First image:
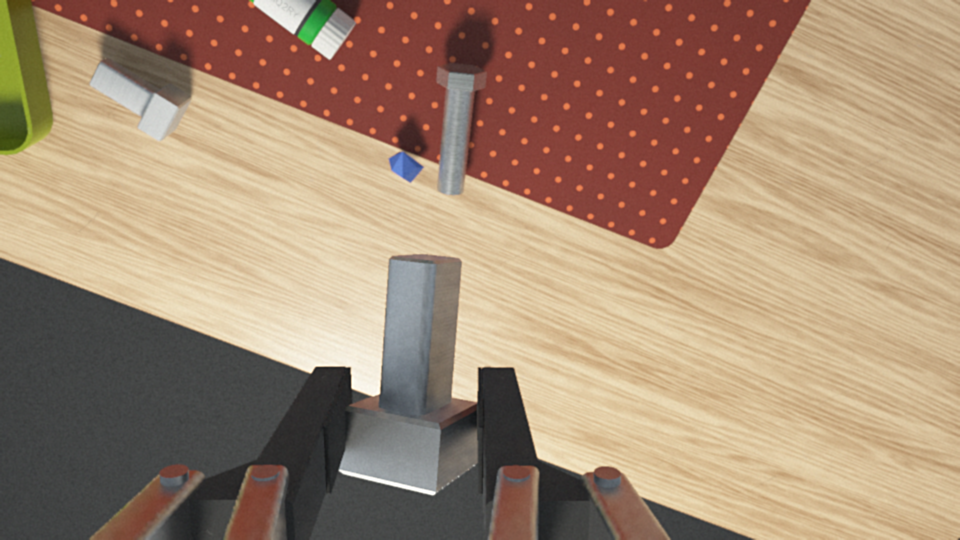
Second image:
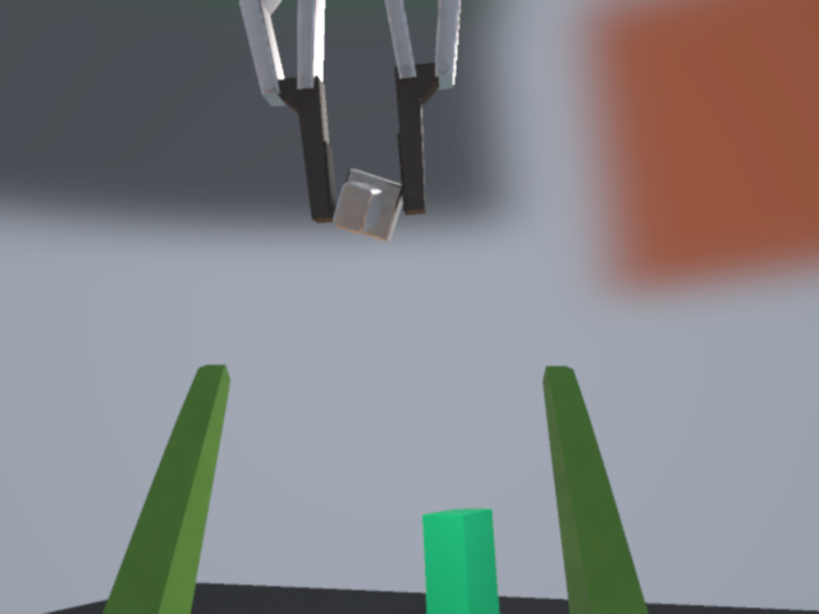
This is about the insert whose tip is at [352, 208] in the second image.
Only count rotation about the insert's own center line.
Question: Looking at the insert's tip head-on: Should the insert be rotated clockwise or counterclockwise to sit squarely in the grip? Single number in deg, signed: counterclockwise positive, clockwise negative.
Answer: 23
